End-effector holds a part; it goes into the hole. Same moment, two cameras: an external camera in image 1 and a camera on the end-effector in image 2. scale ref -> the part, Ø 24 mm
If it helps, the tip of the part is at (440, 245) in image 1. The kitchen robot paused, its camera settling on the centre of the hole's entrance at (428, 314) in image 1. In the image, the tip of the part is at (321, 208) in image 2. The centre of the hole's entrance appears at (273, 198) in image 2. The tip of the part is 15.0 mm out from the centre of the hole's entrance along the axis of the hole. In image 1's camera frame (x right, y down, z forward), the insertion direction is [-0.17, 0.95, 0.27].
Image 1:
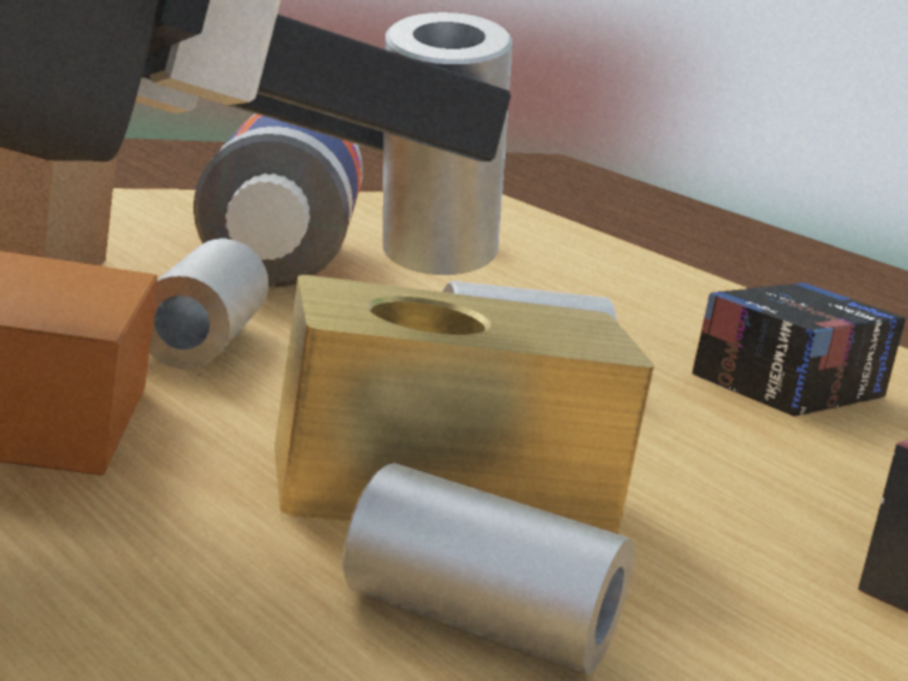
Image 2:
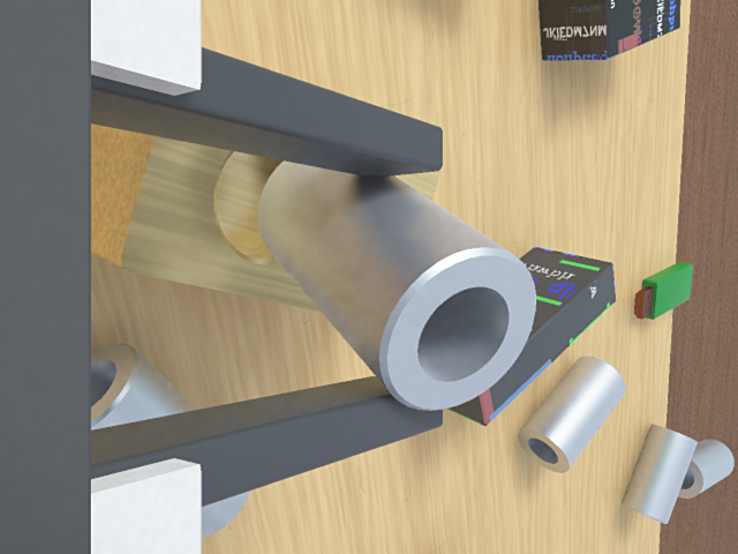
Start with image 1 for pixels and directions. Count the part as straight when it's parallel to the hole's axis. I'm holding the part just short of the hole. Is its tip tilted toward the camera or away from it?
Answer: Away from the camera.
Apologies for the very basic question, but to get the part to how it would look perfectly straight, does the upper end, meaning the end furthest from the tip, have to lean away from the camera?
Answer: Yes
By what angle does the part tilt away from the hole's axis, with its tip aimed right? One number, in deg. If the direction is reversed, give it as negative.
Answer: 6
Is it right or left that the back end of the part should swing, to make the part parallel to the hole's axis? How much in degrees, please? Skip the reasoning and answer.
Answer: 6 degrees right
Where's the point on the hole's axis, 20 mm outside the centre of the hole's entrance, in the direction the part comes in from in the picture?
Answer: (444, 221)
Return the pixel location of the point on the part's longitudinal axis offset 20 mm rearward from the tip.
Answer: (444, 157)
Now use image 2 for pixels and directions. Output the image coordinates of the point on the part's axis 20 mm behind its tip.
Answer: (372, 254)
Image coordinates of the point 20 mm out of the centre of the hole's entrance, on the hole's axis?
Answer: (339, 213)
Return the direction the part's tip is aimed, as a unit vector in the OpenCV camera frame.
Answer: [-0.45, -0.43, 0.78]
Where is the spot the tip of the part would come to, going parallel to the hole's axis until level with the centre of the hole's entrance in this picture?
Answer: (273, 197)
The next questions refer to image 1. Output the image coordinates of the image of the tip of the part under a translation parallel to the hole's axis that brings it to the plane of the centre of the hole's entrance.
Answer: (428, 314)
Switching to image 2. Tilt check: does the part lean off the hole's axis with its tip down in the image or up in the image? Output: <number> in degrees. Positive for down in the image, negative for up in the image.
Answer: -15
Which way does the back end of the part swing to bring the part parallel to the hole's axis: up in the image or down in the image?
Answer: Up
